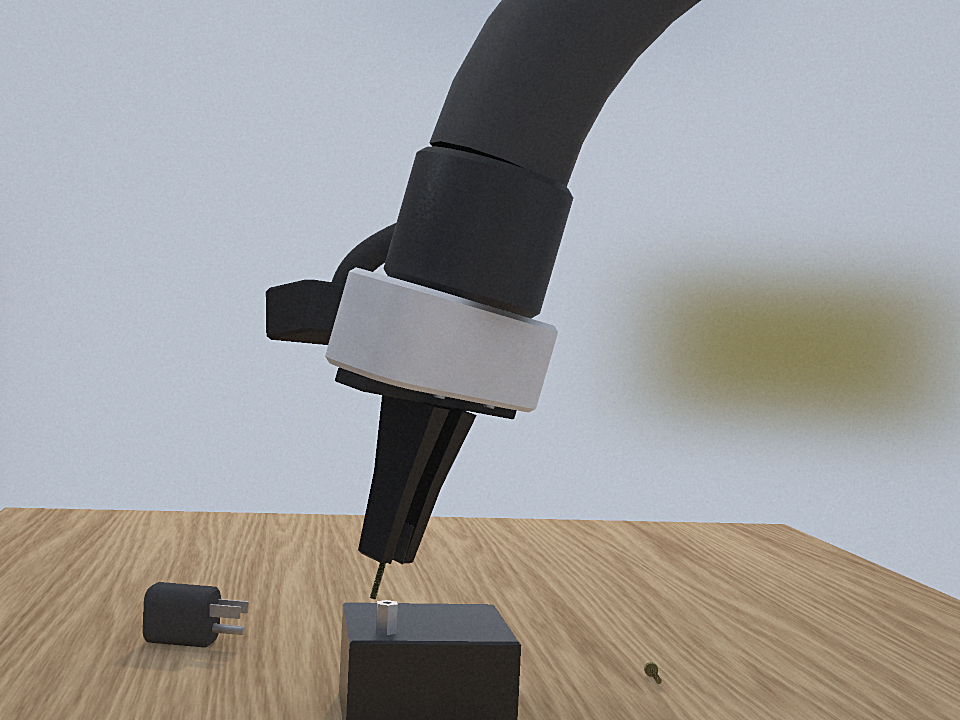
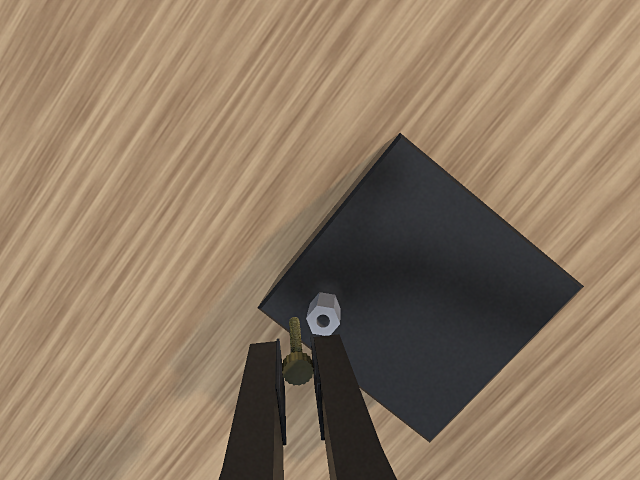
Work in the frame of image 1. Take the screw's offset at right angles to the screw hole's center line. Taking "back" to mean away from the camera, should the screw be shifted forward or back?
back

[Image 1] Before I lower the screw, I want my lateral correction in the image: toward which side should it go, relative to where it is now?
The right.

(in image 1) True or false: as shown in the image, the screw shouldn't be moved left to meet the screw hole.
True

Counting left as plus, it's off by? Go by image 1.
6.3 mm

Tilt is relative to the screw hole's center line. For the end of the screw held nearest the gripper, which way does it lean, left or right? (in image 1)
right

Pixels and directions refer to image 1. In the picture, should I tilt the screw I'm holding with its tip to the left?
No

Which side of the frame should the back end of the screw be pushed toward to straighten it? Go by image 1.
Left
